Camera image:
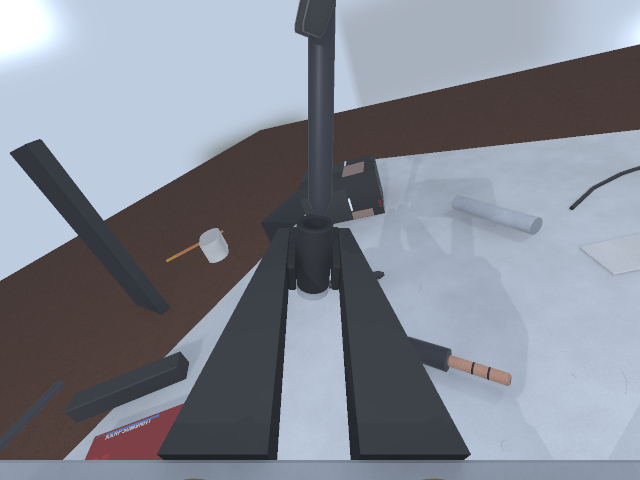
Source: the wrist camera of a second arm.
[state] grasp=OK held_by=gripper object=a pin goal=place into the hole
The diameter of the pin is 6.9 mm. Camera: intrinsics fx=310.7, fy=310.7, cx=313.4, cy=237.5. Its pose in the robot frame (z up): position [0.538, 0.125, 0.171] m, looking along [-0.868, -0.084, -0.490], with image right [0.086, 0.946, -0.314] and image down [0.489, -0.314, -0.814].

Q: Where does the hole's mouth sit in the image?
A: (315, 222)
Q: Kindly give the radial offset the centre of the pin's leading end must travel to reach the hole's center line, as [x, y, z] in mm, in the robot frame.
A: [0.0, -1.3, 0.5]
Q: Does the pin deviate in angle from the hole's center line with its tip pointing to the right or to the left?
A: Right
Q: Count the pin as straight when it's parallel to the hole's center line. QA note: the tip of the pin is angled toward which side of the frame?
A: Right
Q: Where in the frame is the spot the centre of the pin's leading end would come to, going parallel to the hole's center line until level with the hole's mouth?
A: (319, 222)
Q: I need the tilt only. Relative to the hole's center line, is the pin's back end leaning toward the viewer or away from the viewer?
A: Away
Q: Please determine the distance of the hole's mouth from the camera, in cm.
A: 9.1 cm
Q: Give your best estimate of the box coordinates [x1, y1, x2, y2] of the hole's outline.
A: [302, 216, 327, 228]
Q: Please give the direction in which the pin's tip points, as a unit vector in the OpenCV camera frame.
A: [-0.01, 0.97, 0.23]
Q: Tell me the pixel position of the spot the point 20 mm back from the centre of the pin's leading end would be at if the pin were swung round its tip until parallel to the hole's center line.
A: (322, 145)
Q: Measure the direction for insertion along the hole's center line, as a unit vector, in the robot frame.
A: [-0.06, -0.33, -0.94]
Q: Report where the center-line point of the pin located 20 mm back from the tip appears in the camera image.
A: (320, 143)
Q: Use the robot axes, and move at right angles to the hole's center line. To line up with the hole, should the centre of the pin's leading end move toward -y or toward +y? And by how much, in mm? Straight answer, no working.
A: 1.3 mm -y
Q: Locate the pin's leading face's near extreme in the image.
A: (319, 215)
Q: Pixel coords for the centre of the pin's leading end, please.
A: (319, 215)
